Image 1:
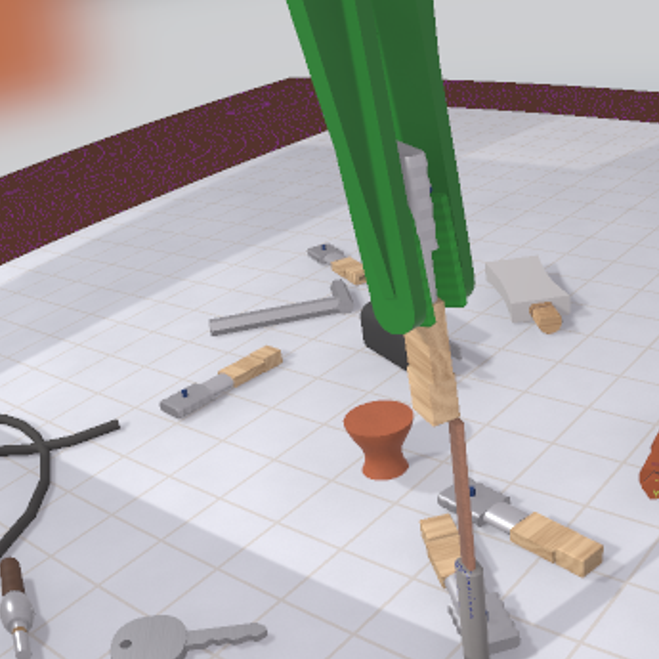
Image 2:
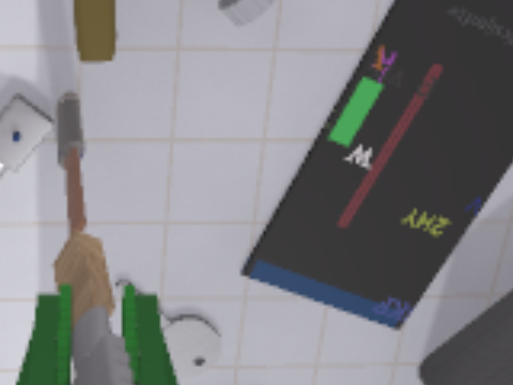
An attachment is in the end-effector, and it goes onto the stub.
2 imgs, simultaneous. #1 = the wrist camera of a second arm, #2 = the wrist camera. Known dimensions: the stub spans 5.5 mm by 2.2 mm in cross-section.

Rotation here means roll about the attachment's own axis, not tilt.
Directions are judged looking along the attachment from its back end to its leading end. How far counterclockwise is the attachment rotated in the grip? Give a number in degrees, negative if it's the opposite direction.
-28.3
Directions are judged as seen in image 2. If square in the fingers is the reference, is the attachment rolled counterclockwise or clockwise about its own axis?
clockwise
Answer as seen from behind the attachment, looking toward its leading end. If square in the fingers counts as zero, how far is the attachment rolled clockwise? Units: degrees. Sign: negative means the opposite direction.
28.3
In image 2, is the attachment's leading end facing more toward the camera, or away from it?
away
